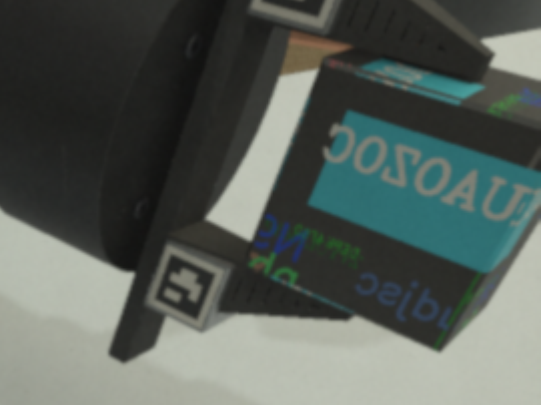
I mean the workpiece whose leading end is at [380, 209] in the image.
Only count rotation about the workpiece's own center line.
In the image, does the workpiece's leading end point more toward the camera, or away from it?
Toward
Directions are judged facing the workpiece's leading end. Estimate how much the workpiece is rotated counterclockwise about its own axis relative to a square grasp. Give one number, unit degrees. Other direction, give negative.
0
